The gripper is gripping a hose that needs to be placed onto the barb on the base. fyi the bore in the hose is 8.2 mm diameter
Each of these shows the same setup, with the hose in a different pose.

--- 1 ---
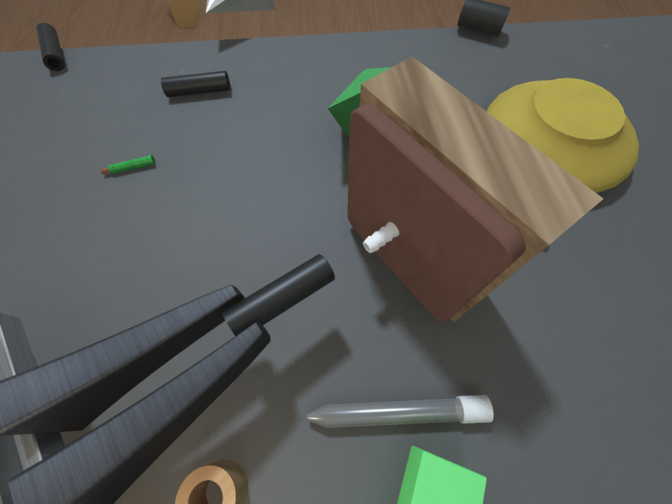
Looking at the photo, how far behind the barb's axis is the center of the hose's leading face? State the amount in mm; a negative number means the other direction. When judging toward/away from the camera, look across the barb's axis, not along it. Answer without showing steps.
1.3
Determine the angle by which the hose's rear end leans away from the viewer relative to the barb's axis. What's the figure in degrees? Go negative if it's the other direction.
-3.0
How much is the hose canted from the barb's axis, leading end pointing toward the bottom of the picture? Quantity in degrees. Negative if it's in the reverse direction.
3.0
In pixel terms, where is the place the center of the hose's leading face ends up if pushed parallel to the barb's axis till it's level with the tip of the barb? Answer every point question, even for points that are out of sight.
(362,242)
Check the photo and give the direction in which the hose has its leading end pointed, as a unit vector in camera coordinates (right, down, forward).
[0.82, -0.50, 0.30]

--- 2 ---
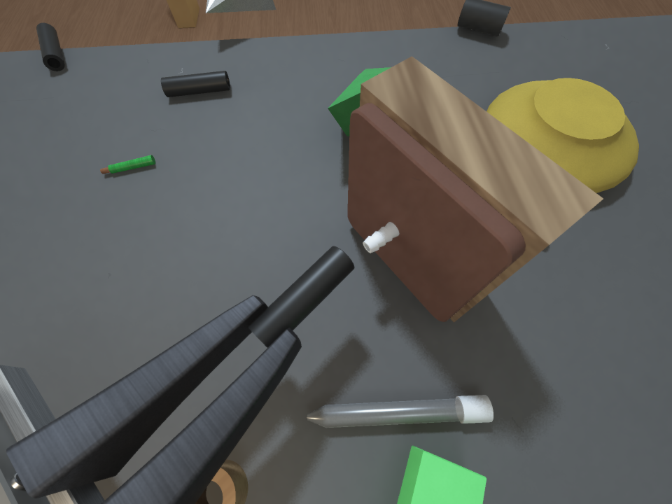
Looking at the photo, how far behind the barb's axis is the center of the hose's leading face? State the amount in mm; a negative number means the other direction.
-6.7
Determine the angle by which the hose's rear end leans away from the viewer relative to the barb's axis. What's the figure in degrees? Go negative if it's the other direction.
-2.6
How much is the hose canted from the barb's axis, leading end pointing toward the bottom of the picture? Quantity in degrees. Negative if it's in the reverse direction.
-9.0
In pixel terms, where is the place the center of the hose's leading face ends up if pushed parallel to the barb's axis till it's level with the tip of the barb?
(368,240)
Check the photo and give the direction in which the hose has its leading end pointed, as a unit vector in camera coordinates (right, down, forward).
[0.69, -0.66, 0.29]
